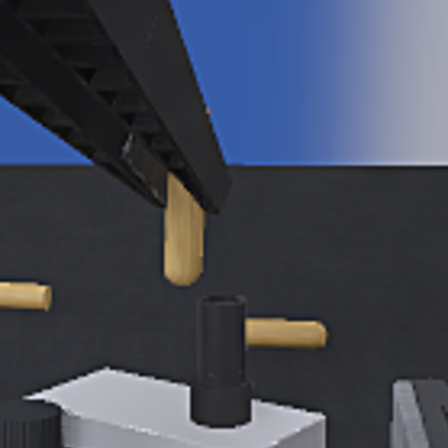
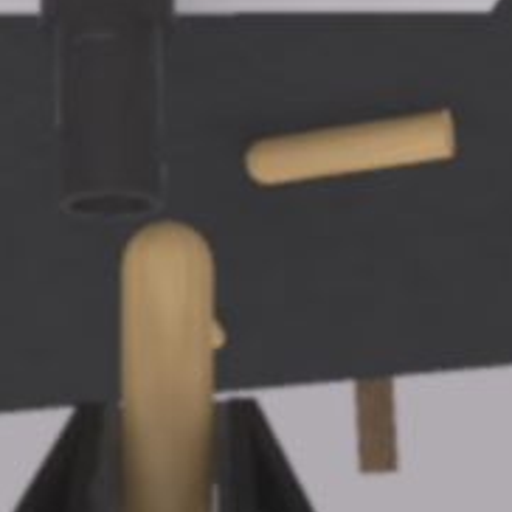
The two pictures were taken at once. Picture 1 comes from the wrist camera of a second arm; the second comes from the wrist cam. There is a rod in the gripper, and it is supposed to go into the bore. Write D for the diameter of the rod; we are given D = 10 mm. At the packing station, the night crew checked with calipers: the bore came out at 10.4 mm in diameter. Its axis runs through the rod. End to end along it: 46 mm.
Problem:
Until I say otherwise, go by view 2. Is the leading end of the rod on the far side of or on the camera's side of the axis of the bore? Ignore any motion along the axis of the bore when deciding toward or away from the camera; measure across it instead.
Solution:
camera's side
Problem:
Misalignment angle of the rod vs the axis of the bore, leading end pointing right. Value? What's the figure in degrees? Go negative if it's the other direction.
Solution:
1
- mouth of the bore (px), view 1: (222, 299)
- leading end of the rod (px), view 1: (181, 285)
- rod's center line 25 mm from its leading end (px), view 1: (186, 190)
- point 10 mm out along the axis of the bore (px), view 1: (223, 262)
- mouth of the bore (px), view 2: (111, 205)
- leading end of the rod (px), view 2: (167, 223)
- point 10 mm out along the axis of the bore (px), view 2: (113, 286)
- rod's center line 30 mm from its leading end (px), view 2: (168, 493)
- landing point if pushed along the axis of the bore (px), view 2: (166, 181)
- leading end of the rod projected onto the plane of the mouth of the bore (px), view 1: (181, 302)
